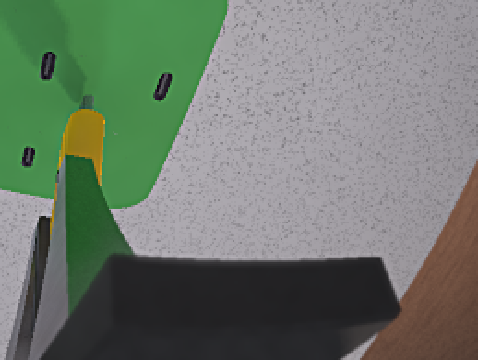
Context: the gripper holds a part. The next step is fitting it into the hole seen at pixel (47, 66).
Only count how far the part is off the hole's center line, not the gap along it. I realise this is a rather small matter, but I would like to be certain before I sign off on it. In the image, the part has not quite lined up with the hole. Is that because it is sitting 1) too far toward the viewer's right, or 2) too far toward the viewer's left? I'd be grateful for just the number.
1
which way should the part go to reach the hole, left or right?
left
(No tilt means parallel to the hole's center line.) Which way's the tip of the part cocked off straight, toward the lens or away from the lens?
Toward
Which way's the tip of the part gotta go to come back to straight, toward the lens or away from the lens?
Away
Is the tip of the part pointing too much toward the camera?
Yes
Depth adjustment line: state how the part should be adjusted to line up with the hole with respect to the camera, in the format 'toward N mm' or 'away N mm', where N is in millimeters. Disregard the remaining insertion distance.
toward 9 mm
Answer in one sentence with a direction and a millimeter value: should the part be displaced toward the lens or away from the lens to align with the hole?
It should be displaced 9 mm toward the lens.
